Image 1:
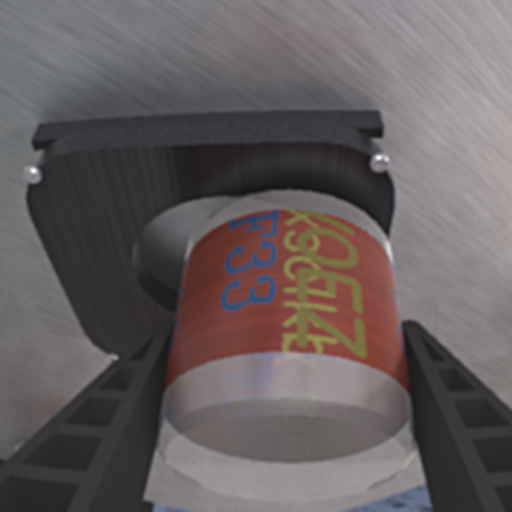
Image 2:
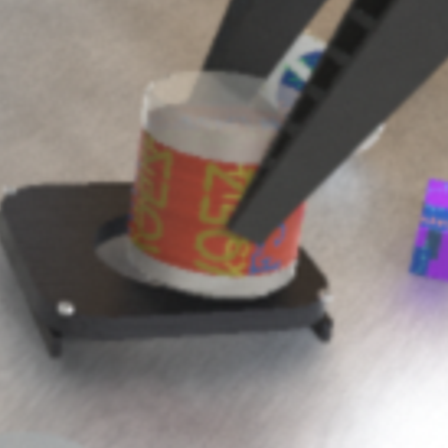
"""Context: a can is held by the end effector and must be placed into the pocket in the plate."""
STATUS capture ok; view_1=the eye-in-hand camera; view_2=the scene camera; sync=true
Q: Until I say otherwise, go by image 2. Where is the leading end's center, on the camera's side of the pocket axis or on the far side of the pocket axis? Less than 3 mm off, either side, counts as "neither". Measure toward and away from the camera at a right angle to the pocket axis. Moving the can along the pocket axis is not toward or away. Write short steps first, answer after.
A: Image 2: leading end at [208, 263], pocket at [176, 248]
Image 1: leading end at [289, 262], pocket at [231, 270]
Let g be the gap along the axis, d the offset away from image 2's camera, and s the offset to the right in image 2
s ≈ 10.6 mm
In image 2 it looks -3.3 mm out along the axis: 0.89 g + 0.45 d - 0.01 s = -3.3
In image 1 it looks 14.3 mm across the axis (right is positive): -0.96 d + 0.28 s = 14.3
Solving: g = 2.4 mm, d = -11.8 mm
So: camera's side
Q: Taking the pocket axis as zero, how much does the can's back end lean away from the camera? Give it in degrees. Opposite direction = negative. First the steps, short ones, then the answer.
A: If it were straight, the can would be seen about 63° from end-on
It's seen about 66° from end-on
Its back end leans 66 - 63 = 3° away from the camera, so its leading end points towards the camera
So: 3
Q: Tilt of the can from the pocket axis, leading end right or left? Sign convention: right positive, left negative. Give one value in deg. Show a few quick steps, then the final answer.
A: Leading end at [208, 263]
50 mm back along its center line: [232, 109]
If it were straight, that would be at [230, 112]
The difference has a component of 1.1 px right
At about 3.46 px/mm, that's 1.1 / 3.46 = 0.3 mm
Its back end leans asin(0.3 / 50) = 0° that way
So: 0
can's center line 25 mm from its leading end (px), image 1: [287, 345]
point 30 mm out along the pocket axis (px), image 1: [228, 370]
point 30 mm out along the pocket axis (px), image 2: [187, 161]
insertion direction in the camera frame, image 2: [-0.10, 0.89, 0.45]
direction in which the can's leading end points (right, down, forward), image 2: [-0.11, 0.91, 0.40]
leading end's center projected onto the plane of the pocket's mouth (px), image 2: [208, 270]
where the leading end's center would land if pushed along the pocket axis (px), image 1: [288, 255]
